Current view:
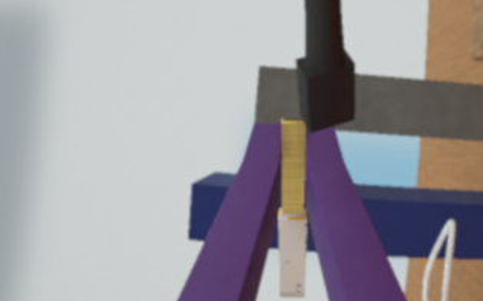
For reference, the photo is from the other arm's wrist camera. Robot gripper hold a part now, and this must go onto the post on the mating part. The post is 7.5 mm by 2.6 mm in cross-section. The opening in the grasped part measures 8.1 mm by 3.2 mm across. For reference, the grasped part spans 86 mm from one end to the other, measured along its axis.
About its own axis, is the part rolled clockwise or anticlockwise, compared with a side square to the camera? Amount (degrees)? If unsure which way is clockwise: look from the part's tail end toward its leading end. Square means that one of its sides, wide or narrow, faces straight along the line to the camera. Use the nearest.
20 degrees anticlockwise
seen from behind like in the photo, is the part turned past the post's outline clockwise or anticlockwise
anticlockwise
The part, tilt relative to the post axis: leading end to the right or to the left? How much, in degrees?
4 degrees right
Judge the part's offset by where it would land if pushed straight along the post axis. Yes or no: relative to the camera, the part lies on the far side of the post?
No
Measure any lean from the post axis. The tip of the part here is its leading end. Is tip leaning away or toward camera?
away
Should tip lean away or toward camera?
toward
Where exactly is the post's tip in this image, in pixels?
(293, 119)
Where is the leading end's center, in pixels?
(327, 117)
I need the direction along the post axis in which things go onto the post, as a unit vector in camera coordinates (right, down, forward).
[-0.01, 0.81, 0.58]
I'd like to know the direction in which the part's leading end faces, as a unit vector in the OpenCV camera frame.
[0.06, 0.75, 0.66]
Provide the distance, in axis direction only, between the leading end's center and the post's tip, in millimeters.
12
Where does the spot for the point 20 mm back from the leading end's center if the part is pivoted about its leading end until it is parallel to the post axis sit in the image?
(330, 54)
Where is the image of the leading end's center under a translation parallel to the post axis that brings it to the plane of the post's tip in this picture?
(325, 151)
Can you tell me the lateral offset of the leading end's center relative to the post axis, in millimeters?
17
